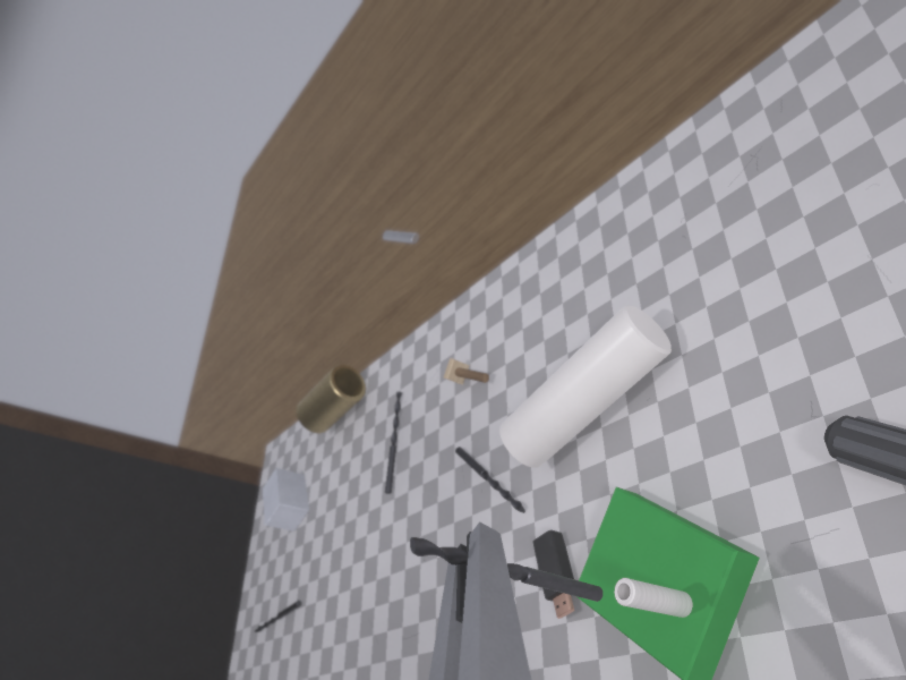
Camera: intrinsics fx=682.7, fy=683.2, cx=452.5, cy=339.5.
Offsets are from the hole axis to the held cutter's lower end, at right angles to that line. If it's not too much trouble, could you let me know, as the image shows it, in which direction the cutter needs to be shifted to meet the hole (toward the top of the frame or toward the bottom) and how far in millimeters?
Toward the top of the frame, 2 mm

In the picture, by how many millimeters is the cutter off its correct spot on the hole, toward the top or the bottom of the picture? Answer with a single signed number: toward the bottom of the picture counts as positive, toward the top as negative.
+2 mm

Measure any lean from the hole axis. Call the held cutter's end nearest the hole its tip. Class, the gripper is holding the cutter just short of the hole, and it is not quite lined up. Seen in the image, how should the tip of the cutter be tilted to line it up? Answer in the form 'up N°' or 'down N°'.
up 2°

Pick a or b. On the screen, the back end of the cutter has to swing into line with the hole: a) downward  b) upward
a

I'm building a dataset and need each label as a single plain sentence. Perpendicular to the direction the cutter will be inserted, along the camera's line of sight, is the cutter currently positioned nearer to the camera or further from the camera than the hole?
It is positioned nearer to the camera.

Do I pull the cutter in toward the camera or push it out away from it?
Push it out away from the camera, 3 mm.

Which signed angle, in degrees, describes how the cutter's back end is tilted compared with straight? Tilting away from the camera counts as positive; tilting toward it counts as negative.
-3°

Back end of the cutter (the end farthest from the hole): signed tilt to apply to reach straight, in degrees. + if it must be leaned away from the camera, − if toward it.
3°
